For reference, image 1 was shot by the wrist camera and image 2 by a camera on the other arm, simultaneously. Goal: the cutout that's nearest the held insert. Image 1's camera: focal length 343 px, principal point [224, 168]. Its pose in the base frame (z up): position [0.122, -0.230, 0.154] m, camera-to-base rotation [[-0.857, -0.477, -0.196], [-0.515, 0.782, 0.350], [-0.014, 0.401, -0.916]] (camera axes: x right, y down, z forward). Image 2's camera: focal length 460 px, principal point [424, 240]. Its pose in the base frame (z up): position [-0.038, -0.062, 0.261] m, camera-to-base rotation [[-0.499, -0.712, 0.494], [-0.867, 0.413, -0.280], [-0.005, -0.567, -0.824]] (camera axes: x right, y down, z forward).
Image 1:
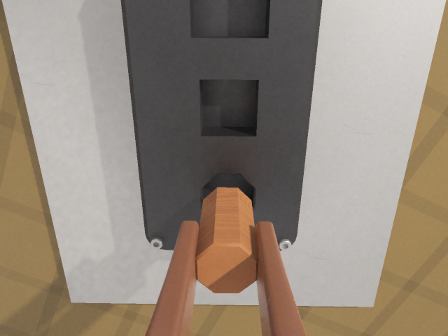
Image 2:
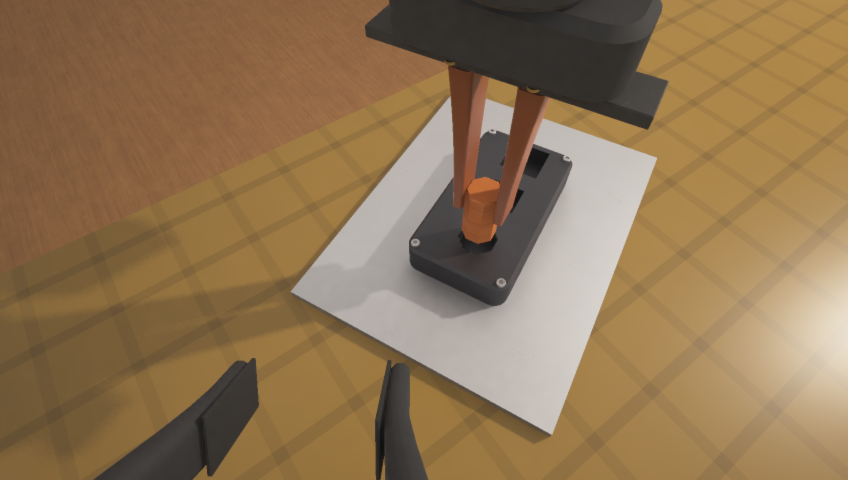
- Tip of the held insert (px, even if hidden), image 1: [227, 207]
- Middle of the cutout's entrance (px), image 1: [227, 198]
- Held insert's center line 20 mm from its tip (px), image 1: [226, 237]
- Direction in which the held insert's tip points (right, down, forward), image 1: [0.01, -0.40, 0.92]
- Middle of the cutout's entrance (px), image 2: [477, 237]
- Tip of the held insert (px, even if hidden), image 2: [478, 230]
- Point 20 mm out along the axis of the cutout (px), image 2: [480, 217]
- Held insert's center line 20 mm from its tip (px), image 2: [481, 209]
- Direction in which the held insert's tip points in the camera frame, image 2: [0.00, 0.57, 0.82]
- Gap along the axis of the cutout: 7 mm
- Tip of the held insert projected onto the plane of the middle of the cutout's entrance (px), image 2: [477, 237]
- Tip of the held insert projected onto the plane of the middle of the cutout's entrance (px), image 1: [227, 198]

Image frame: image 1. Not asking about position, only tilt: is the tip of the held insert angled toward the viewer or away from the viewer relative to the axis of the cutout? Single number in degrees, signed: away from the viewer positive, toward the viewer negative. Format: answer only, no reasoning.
0
